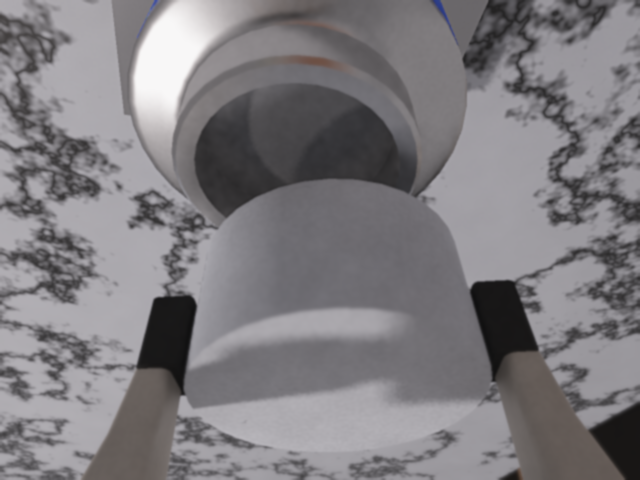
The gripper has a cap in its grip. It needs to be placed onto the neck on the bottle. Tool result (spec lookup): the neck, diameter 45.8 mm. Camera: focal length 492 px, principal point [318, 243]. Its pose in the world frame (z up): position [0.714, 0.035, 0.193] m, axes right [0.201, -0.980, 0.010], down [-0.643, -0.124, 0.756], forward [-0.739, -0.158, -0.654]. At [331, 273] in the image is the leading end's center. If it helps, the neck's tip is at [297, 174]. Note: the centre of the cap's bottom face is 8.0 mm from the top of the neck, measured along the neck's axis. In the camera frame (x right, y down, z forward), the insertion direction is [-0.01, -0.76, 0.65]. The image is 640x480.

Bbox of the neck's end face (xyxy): [176, 64, 417, 250]
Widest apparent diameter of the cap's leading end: 249 px
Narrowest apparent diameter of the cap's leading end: 161 px
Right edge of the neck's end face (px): [416, 173]
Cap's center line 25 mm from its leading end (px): [337, 387]
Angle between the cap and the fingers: 0°
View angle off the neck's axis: 41°
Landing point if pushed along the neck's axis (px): [330, 244]
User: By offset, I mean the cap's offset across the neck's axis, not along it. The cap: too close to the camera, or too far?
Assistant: Too far
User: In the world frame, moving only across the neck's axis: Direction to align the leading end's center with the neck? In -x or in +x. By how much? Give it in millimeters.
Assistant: +x, 18.2 mm
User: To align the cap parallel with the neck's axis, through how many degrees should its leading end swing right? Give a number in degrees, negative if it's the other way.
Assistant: +1
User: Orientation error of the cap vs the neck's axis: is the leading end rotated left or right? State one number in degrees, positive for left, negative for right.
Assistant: +1
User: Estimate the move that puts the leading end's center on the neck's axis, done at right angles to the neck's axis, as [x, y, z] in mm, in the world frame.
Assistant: [18.2, 10.3, 0.0]
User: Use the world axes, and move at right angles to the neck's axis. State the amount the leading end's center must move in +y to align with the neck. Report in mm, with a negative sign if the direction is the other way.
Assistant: +10.3
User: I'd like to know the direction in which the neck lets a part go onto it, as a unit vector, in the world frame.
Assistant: [0.00, 0.00, -1.00]
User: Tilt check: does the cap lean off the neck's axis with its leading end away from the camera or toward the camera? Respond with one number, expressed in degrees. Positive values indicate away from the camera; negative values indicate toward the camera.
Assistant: +2
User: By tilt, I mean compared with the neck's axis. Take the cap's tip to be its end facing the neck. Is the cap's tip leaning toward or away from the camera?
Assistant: It's leaning away from the camera.
